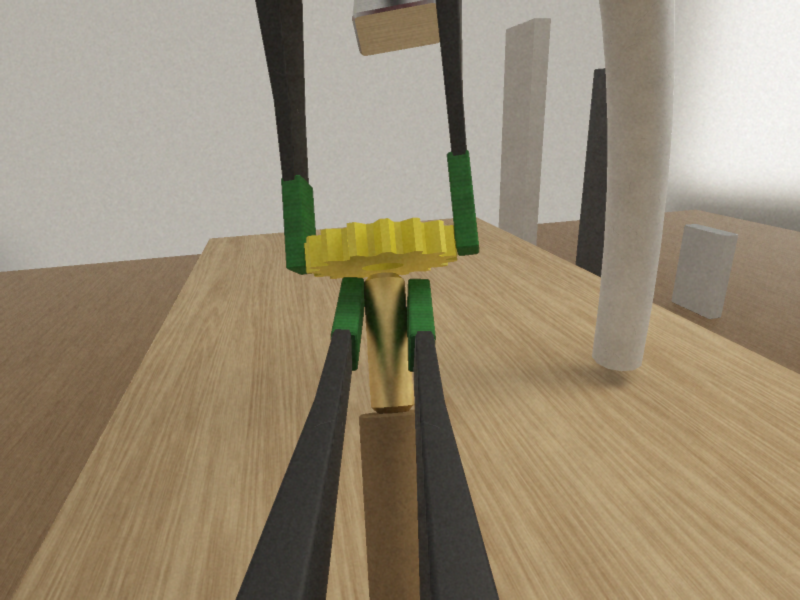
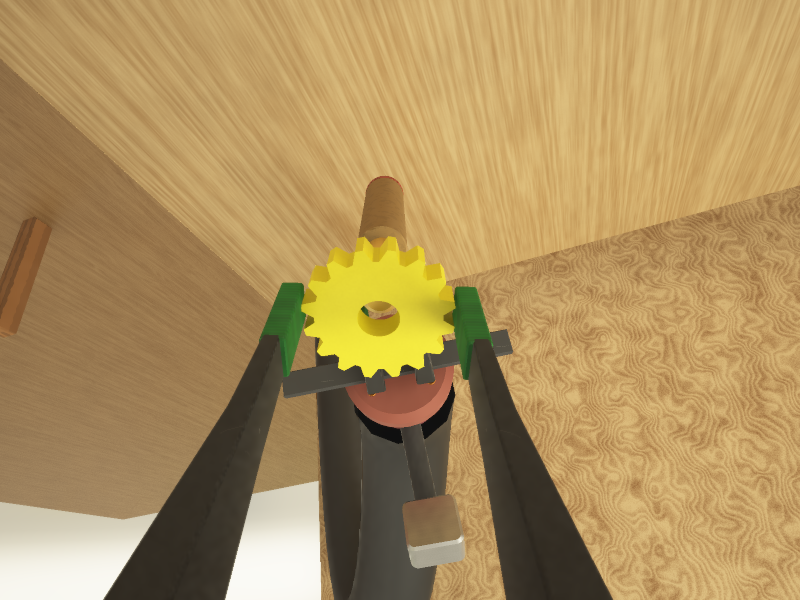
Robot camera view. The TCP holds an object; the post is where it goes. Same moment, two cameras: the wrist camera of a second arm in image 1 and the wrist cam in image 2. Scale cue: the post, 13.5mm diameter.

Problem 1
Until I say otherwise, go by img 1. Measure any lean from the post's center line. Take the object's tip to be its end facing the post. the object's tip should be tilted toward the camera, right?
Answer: yes
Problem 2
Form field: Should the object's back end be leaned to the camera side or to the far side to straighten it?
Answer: The back end should be leaned 4.6° to the far side.
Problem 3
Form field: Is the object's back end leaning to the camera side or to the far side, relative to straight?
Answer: The back end leans 4.6° to the camera side.
